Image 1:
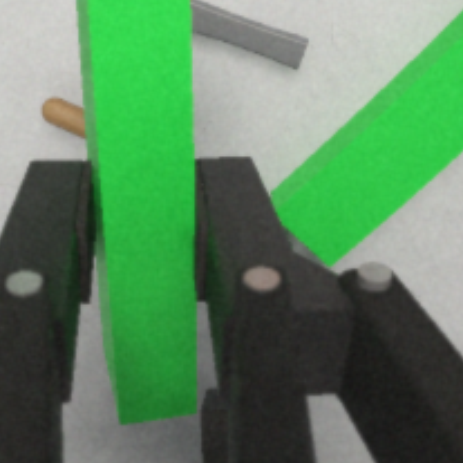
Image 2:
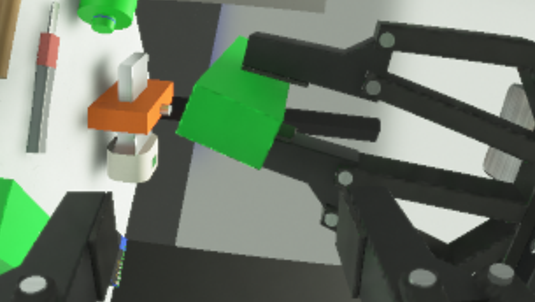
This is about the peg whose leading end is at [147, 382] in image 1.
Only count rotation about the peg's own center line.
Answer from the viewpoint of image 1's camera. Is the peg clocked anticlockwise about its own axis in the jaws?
Yes
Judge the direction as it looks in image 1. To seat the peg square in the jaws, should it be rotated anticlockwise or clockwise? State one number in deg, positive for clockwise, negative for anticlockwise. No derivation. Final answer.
9
